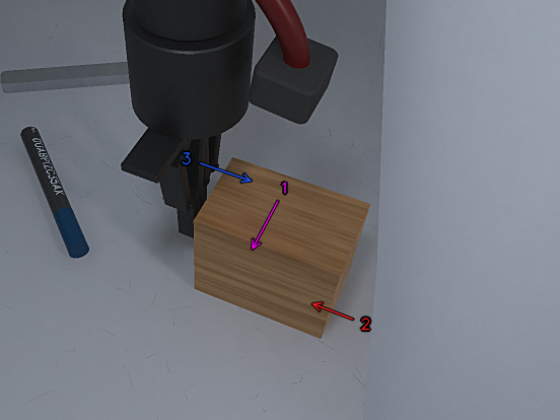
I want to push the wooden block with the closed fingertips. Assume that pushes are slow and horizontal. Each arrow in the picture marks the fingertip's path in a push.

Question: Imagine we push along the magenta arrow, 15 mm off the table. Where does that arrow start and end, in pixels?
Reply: From (277, 201) to (252, 248)

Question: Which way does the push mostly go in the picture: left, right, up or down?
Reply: down

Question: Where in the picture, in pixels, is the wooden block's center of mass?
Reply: (277, 249)

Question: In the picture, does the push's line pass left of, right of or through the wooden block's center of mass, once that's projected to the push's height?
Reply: Left of it

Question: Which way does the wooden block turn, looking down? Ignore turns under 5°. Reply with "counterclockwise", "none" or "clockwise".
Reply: counterclockwise
